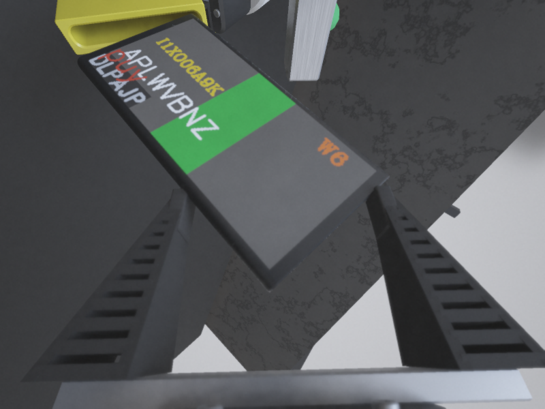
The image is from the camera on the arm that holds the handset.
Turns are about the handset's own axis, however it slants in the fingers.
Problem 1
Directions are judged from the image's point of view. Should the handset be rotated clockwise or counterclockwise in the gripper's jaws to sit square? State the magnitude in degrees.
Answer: 4.5° counterclockwise
